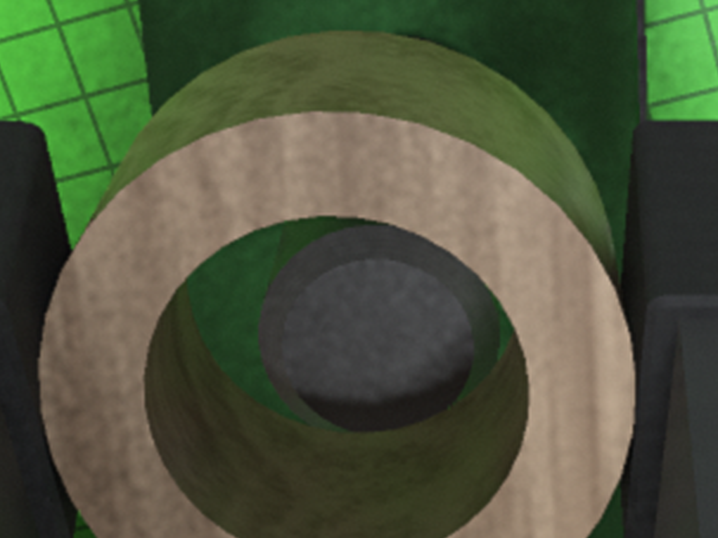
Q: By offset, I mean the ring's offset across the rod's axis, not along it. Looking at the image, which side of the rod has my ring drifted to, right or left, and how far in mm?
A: Left, 2 mm
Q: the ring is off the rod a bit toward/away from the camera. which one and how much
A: toward, 8 mm
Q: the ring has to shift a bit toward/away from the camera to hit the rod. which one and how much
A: away, 8 mm
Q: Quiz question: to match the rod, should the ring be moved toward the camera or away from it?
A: Away from it
